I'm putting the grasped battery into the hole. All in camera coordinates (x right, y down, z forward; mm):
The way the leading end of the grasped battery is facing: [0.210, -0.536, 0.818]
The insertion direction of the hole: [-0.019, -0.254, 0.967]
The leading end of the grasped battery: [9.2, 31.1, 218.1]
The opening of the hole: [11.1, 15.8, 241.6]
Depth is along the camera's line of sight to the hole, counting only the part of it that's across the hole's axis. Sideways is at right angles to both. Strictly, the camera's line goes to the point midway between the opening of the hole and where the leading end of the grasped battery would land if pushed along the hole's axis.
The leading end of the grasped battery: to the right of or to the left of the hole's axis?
Left
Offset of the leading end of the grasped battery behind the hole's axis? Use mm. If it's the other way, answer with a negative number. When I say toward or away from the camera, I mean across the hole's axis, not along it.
8.2
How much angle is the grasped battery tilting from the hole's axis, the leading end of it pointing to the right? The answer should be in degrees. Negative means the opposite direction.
16
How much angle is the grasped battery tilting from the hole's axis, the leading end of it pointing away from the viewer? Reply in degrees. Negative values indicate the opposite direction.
-16
